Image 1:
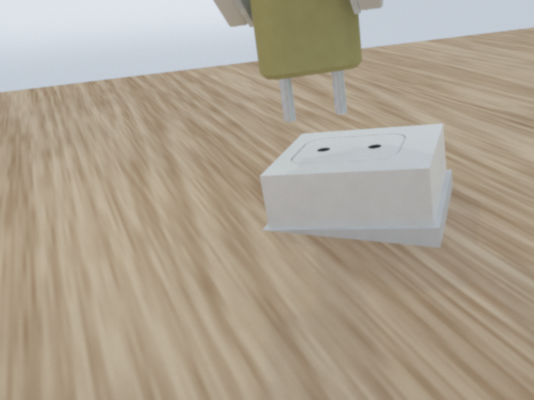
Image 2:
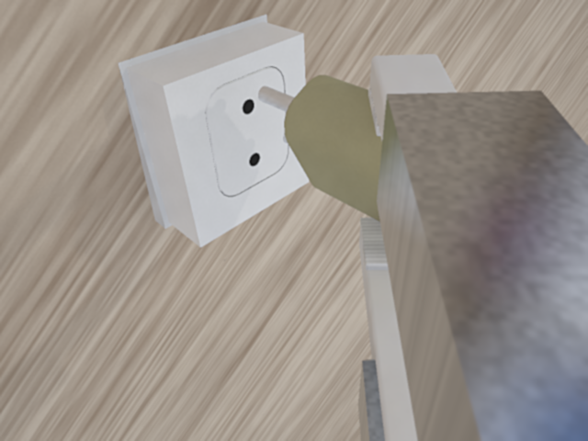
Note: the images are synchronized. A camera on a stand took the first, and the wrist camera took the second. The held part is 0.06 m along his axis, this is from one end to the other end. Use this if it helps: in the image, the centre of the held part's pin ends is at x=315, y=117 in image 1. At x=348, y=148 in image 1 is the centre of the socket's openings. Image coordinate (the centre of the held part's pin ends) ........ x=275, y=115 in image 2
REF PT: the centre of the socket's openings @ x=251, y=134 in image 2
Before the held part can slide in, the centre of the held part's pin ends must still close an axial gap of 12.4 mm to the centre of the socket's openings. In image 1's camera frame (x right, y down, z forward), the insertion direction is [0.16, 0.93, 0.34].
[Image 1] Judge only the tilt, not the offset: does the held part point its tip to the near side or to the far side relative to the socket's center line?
near side
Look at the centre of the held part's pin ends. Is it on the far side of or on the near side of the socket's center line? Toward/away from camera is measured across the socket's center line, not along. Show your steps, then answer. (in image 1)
Image 1: tip at x=315, y=117, socket at x=348, y=148
Image 2: tip at x=275, y=115, socket at x=251, y=134
Let g be the gap along the axis, d the offset away from image 1's camera, and s the offset to the right in image 1
s ≈ -10.3 mm
In image 1 it looks 12.7 mm out along the axis: 0.96 g + 0.28 d + 0.01 s = 12.7
In image 2 it looks -7.9 mm across the axis (down is positive): -0.85 d + 0.52 s = -7.9
Solving: g = 12.5 mm, d = 3.0 mm
Answer: far side
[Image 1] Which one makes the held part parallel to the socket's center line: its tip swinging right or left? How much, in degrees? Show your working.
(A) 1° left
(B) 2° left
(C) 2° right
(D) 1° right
Tip at x=315, y=117
30 mm back along its center line: x=306, y=32
If it were straight, that would be at x=303, y=33
The difference has a component of 2.9 px right
At about 2.9 px/mm, that's 2.9 / 2.9 = 1.0 mm
Its back end leans asin(1.0 / 30) = 2° that way, so its tip points left
Answer: C
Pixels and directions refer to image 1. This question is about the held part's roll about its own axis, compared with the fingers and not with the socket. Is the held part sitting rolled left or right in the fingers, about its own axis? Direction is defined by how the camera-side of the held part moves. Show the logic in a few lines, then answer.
Across its tip, its midline runs from x=284, y=121 to x=347, y=112
Square in the fingers, that would run from x=285, y=118 to x=347, y=115
So it's rolled about 27° right
Answer: right
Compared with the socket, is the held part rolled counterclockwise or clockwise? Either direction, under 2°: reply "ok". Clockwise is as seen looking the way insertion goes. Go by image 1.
counterclockwise
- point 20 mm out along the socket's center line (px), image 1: x=342, y=93
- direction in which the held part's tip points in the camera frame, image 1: [0.13, 0.94, 0.32]
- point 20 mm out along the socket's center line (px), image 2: x=295, y=156
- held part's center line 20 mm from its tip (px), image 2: x=327, y=138
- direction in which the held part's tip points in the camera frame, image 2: [-0.72, -0.43, 0.54]
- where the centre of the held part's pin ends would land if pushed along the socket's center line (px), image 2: x=247, y=103
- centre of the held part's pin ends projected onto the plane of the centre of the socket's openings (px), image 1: x=320, y=149
